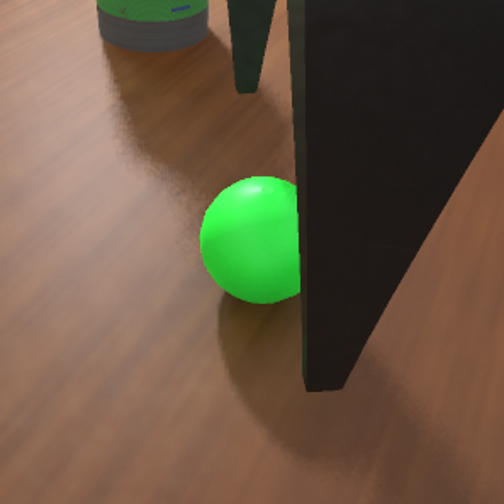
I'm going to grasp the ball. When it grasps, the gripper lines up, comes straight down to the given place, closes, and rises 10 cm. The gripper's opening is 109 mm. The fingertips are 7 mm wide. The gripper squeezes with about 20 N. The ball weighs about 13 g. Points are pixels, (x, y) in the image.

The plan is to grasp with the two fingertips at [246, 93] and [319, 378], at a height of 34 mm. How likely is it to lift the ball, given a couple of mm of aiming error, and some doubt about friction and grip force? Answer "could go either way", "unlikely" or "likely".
unlikely
